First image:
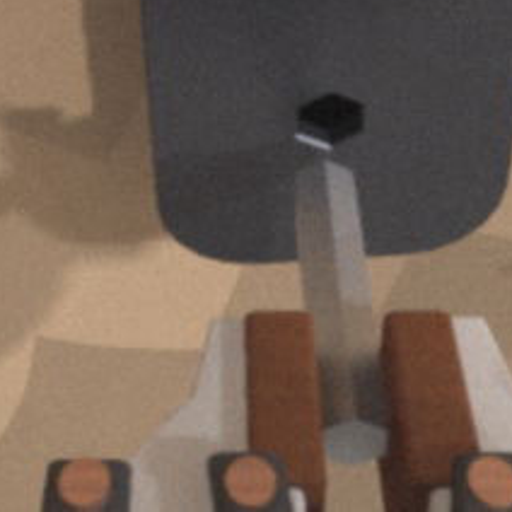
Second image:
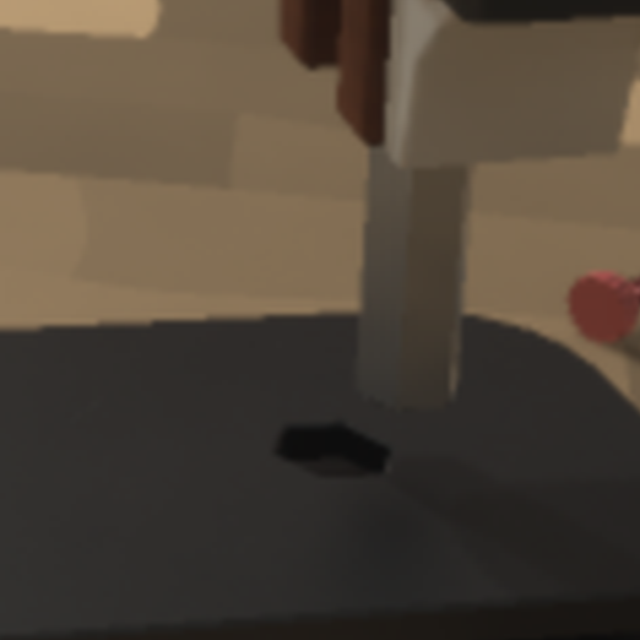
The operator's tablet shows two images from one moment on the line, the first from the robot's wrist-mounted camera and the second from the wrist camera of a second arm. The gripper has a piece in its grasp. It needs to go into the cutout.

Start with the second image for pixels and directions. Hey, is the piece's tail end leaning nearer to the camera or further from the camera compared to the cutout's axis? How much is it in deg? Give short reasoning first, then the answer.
If it were straight, the piece would be seen about 65° from end-on
It's seen about 61° from end-on
Its tail end leans 65 - 61 = 4° nearer to the camera, so its tip points further from the camera
=> 4 deg nearer

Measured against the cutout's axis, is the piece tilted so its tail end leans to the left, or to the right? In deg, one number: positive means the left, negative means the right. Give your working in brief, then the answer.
Tip at (406, 388)
10 mm back along its center line: (413, 277)
If it were straight, that would be at (417, 274)
The difference has a component of 3.2 px to the left
At about 12.84 px/mm, that's 3.2 / 12.84 = 0.2 mm
Its tail end leans asin(0.2 / 10) = 1° that way, so its tip points to the right
=> 1

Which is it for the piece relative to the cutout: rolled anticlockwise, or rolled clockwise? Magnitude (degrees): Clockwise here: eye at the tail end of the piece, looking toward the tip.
2 deg clockwise
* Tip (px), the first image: (322, 182)
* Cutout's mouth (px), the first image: (330, 120)
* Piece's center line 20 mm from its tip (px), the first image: (337, 310)
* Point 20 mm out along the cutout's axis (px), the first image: (354, 243)
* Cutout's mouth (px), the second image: (333, 449)
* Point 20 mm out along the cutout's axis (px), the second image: (354, 221)
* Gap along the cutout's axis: 6.0 mm
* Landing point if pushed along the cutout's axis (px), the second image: (399, 455)
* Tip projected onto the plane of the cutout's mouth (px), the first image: (316, 148)

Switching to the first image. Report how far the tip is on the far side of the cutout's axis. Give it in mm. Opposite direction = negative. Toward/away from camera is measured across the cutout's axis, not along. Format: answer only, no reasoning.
4.7

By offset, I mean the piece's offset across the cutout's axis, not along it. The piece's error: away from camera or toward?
Away from the camera.
